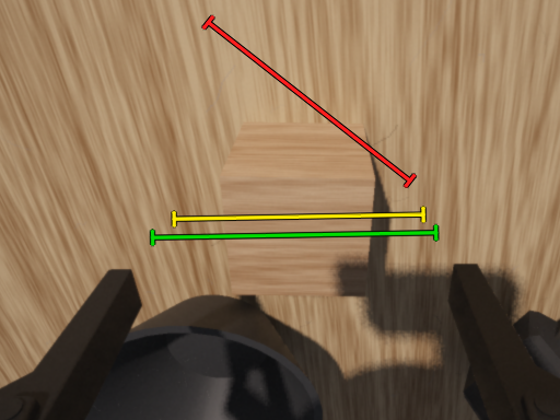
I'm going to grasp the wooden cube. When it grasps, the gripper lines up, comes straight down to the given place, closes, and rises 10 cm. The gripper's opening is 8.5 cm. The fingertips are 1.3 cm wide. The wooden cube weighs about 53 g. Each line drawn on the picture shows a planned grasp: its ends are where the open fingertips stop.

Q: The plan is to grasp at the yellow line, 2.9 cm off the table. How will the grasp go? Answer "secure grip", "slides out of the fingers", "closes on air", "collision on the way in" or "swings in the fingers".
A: secure grip
